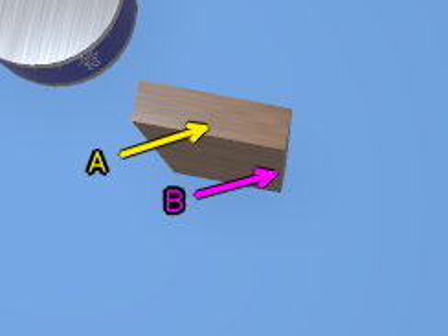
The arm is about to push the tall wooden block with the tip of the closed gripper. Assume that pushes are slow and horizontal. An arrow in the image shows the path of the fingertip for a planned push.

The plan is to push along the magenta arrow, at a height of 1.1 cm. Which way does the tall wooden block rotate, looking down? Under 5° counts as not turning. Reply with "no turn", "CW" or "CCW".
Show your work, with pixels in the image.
The push goes from (197, 194) to (273, 174).
In the image, it goes mostly right.
The center of mass is at (222, 146). Projected to the push's height, it's at (229, 164).
The push's line passes below the center of mass.
Pushing right, below the center of mass, turns it counterclockwise.
Answer: CCW
